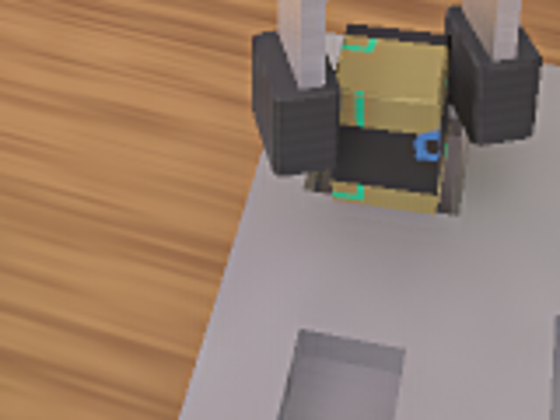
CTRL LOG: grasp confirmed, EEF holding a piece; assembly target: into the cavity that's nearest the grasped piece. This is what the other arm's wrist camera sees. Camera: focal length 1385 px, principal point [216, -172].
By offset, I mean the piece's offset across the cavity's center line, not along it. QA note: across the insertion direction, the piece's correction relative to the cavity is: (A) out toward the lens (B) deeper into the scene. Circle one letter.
B

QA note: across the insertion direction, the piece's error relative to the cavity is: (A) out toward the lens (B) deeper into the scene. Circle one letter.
A

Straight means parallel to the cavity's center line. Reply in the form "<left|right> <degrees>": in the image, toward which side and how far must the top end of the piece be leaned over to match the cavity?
right 2

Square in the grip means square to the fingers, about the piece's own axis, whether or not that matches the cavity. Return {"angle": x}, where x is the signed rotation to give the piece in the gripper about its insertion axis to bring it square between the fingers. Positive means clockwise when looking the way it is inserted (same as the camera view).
{"angle": -26}
